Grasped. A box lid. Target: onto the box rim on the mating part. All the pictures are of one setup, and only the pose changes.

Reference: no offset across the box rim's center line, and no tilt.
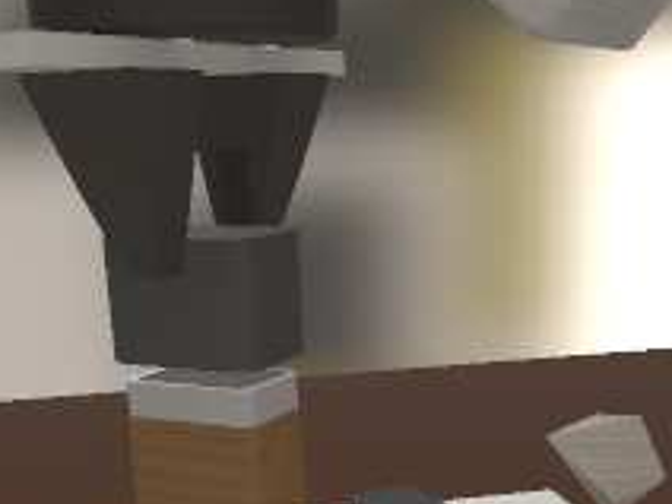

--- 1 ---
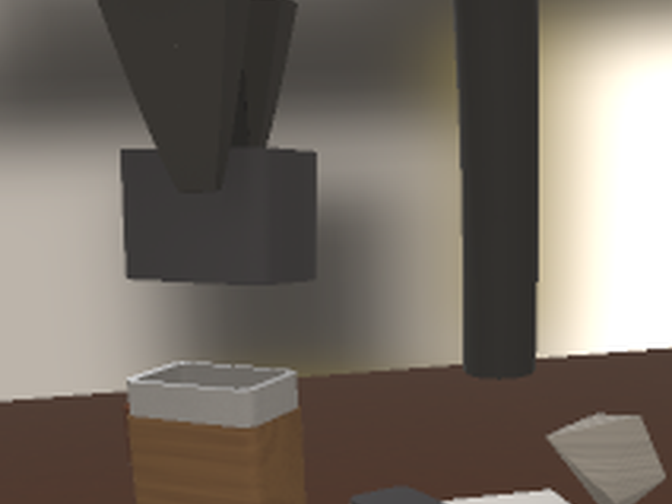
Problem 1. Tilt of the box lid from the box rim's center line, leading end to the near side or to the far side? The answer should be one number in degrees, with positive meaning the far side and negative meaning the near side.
-4
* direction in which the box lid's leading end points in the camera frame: [-0.01, 0.96, 0.29]

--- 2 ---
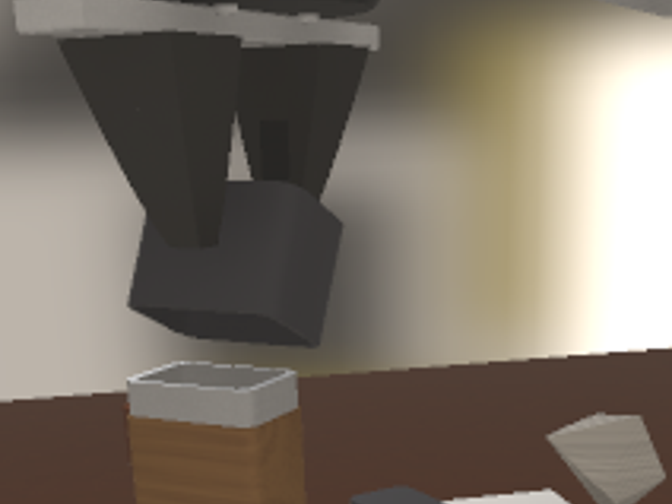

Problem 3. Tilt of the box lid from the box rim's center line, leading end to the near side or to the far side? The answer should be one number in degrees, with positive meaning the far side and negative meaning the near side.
-22
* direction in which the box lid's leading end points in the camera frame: [-0.19, 0.98, -0.05]

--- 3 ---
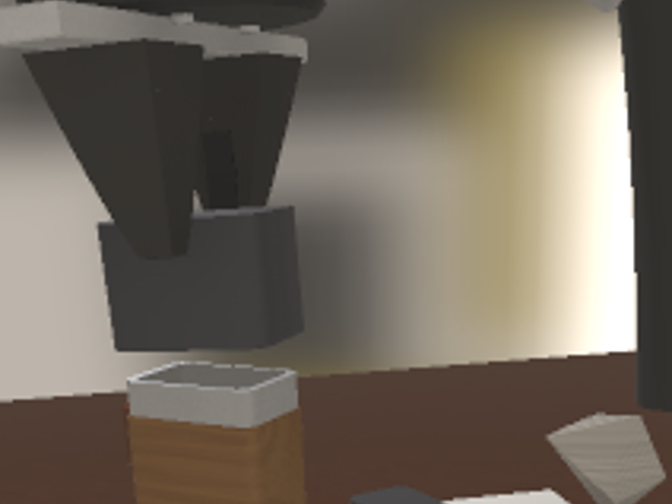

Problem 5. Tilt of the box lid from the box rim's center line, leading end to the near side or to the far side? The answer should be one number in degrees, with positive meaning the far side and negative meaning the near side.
-2
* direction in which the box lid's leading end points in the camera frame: [0.08, 0.94, 0.33]

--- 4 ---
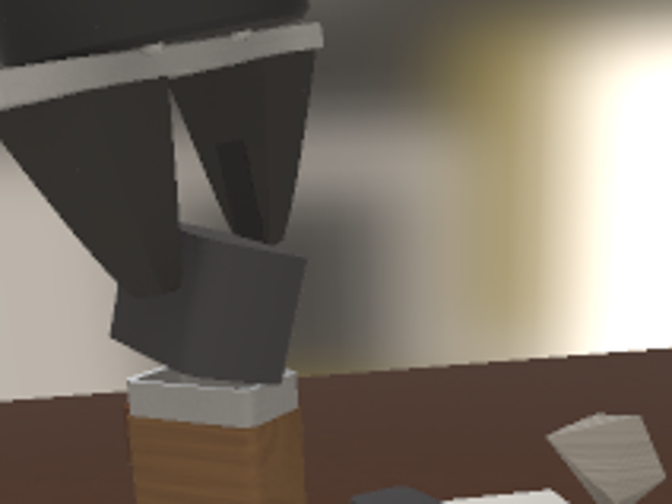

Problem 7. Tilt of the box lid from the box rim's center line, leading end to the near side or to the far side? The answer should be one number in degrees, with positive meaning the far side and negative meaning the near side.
-2
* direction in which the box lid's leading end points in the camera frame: [-0.22, 0.93, 0.28]

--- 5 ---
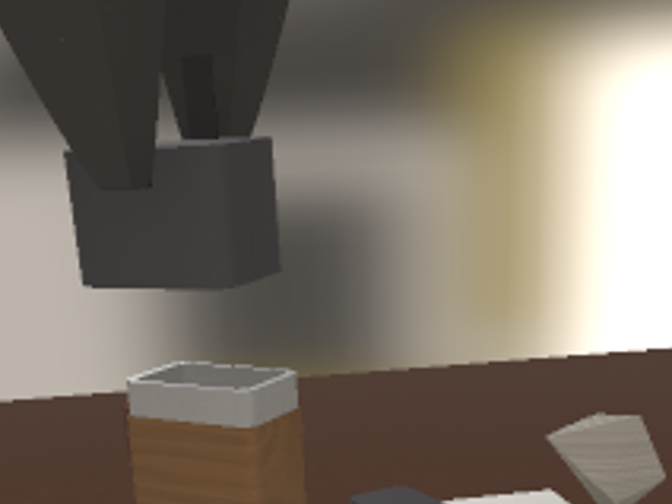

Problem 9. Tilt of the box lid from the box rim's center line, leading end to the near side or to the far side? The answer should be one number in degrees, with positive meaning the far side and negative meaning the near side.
+1
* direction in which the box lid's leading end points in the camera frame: [0.06, 0.92, 0.38]

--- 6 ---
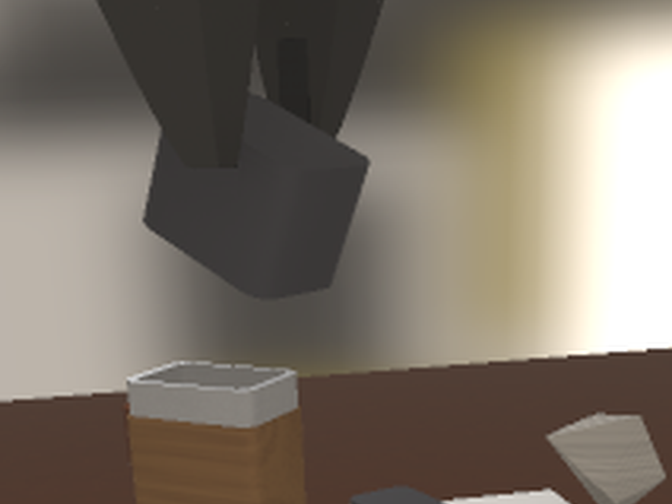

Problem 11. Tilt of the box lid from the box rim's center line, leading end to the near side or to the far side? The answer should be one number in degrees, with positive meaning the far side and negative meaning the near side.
+17
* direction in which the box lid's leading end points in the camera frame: [-0.28, 0.78, 0.56]

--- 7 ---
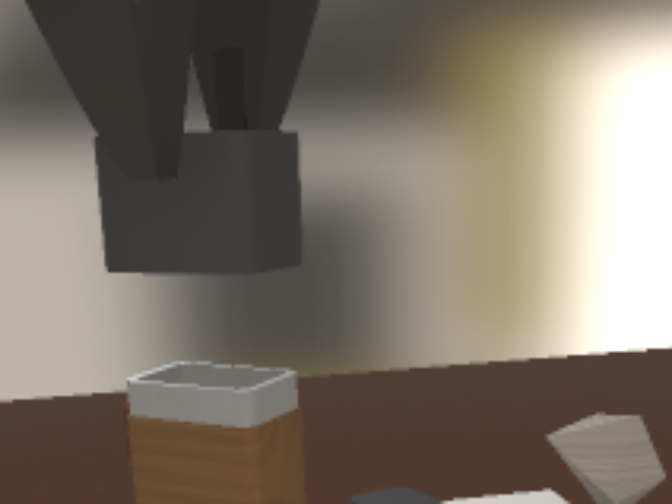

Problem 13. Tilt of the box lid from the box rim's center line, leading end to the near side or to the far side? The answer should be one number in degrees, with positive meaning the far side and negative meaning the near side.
-2
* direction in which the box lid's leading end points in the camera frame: [0.03, 0.95, 0.31]
